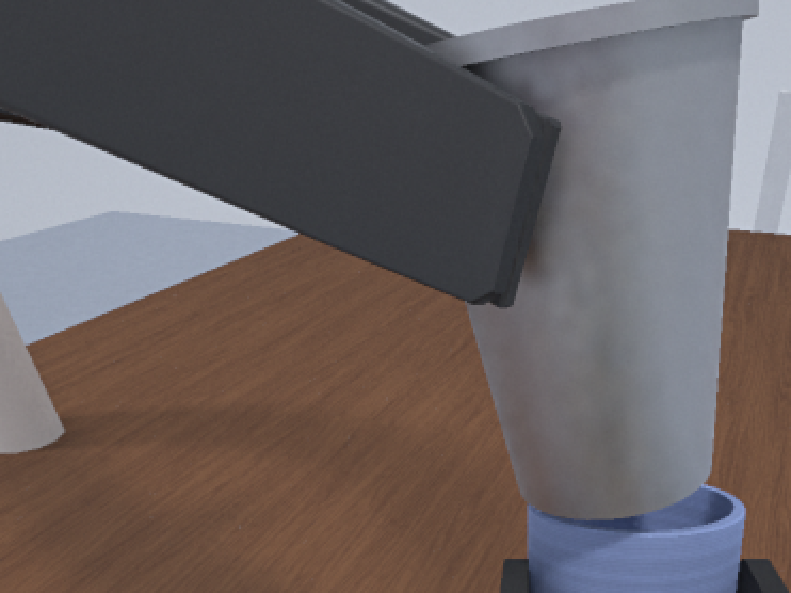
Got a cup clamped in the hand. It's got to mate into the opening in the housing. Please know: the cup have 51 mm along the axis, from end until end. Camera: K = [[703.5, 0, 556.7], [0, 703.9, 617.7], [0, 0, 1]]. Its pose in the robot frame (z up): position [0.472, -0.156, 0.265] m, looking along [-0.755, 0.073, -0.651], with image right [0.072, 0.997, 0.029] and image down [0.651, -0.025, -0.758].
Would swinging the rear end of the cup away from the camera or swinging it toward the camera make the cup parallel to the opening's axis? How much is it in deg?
away, 13°
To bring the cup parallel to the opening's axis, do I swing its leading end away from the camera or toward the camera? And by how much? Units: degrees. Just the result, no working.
toward, 13°
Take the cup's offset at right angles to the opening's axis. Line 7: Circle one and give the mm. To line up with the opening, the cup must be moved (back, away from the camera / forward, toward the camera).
Back, away from the camera, 6.4 mm
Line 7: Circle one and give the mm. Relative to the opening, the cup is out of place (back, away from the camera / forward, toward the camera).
Forward, toward the camera, 6.4 mm
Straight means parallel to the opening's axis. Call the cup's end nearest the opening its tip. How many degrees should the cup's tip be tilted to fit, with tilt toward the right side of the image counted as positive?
-8°
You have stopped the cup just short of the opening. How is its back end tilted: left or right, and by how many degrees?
Left, 8°
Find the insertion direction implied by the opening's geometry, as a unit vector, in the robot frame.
[0.27, 0.00, -0.96]
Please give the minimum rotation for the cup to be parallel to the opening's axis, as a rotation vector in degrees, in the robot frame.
[-9, -11, -3]
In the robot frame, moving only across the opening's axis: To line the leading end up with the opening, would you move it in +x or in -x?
-x
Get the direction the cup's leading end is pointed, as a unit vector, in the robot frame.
[0.08, 0.17, -0.98]
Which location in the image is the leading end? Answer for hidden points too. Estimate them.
[613, 471]
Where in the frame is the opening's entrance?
[635, 500]
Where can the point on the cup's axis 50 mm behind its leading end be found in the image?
[566, 37]
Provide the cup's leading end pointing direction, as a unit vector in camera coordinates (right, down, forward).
[0.15, 0.79, 0.60]
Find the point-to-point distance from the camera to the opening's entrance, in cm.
11.4 cm
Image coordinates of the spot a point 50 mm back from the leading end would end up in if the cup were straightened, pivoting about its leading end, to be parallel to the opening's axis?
[631, 49]
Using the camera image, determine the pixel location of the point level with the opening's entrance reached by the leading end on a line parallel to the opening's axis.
[611, 511]
